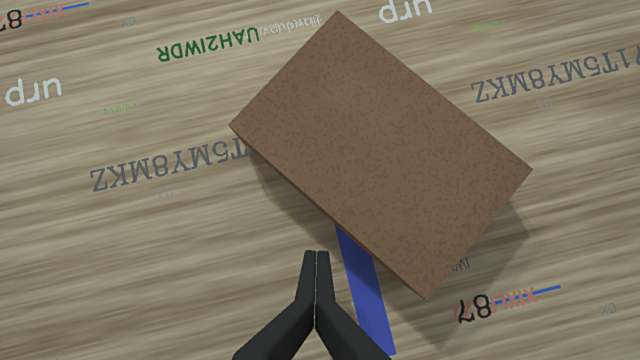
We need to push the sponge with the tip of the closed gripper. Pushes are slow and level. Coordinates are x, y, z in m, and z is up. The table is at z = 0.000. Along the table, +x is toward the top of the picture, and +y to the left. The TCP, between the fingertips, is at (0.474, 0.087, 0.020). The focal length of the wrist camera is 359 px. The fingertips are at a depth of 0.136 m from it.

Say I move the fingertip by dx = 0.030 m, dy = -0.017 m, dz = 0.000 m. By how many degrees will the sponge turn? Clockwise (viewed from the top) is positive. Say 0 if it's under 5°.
0

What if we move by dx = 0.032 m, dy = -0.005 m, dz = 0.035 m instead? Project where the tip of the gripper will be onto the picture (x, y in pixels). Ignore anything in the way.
(332, 165)

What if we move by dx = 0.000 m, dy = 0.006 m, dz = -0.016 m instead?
(302, 261)
